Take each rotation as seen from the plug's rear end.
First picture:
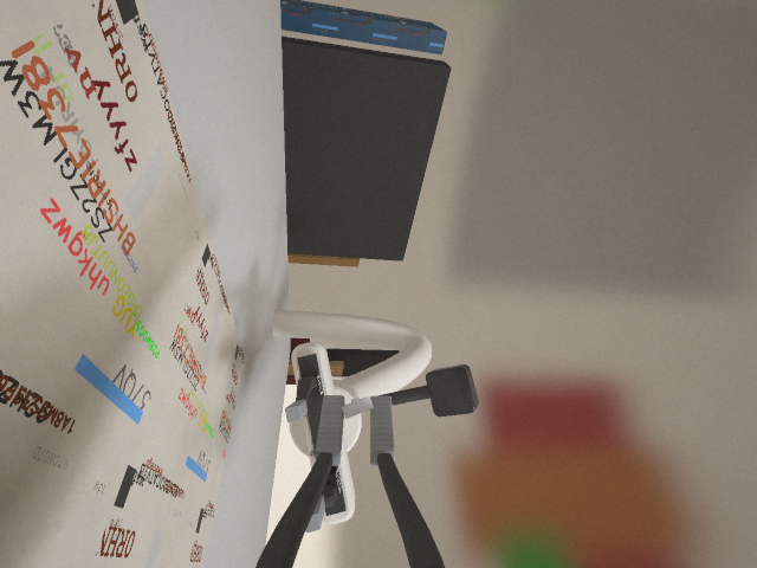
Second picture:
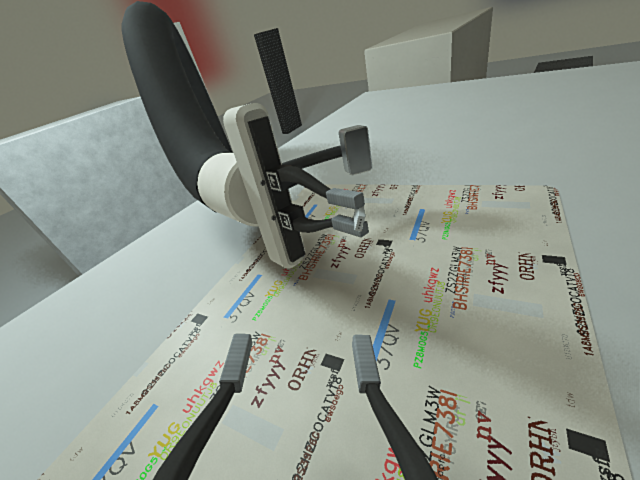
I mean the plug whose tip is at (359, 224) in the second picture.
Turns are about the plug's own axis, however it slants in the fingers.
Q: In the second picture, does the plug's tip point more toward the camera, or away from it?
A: Toward
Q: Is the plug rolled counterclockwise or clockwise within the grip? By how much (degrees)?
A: 21° counterclockwise
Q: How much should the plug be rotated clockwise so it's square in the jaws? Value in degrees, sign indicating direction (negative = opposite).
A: 21
